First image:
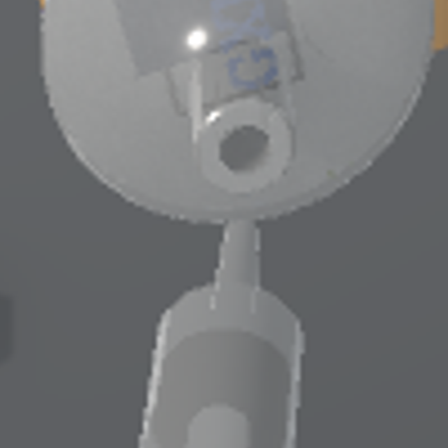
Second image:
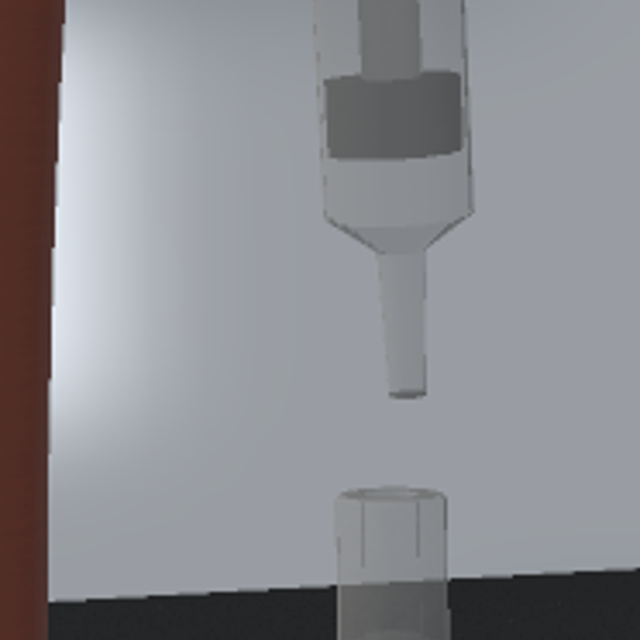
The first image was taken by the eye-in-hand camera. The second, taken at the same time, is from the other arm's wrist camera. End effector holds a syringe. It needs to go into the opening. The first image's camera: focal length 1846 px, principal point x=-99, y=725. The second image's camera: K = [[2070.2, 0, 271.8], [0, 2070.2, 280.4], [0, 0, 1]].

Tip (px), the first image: x=242, y=234
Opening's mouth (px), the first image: x=244, y=149
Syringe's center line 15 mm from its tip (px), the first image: x=229, y=340
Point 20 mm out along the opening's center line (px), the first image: x=255, y=261
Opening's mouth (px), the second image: x=391, y=494
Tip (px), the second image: x=407, y=394
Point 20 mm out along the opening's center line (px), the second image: x=388, y=258
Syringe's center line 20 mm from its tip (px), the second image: x=395, y=155
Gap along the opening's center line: 8.7 mm
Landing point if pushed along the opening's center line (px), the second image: x=408, y=499
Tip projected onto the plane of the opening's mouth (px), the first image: x=238, y=187
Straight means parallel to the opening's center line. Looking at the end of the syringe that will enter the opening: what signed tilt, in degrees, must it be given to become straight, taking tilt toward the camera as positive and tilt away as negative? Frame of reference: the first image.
-6°
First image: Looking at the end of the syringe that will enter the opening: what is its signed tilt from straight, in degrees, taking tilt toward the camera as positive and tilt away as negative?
6°
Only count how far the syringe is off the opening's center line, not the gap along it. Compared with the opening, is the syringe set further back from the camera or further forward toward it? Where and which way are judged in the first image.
Further back
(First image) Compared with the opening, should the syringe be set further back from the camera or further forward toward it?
Further forward
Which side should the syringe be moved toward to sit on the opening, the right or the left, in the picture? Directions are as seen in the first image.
right
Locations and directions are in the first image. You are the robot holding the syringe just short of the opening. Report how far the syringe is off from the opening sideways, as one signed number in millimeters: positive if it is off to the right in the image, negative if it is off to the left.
-0.9 mm
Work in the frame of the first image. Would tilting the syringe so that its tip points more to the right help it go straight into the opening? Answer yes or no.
no
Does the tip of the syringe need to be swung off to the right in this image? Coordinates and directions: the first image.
No.
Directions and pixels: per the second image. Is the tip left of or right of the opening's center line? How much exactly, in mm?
1.5 mm right
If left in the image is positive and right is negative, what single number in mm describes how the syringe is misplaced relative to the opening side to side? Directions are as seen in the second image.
-1.5 mm
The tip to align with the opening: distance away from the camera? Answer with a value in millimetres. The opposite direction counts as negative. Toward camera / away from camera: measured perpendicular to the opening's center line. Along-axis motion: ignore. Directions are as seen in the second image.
3.5
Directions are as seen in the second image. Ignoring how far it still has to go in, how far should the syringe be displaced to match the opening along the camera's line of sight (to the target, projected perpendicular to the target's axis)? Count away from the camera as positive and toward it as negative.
+3.5 mm
